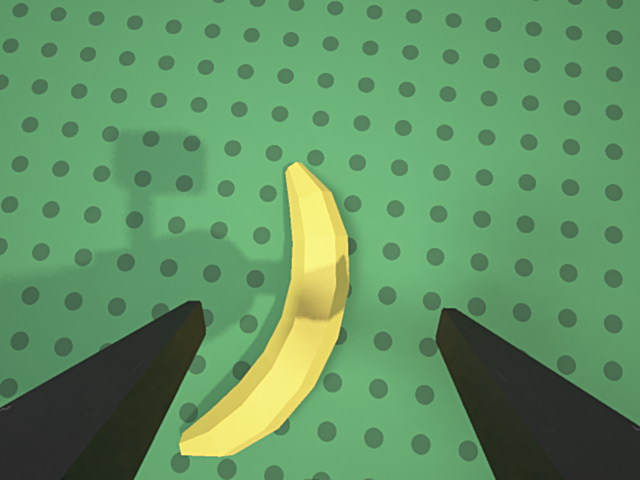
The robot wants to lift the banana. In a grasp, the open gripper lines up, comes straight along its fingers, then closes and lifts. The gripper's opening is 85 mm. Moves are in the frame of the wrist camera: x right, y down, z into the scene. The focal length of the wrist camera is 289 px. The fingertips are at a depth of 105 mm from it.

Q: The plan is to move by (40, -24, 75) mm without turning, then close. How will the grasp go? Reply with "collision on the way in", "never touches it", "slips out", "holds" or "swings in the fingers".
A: collision on the way in

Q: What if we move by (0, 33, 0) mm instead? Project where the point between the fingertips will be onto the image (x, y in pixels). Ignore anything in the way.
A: (320, 412)

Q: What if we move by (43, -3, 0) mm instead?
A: (440, 312)
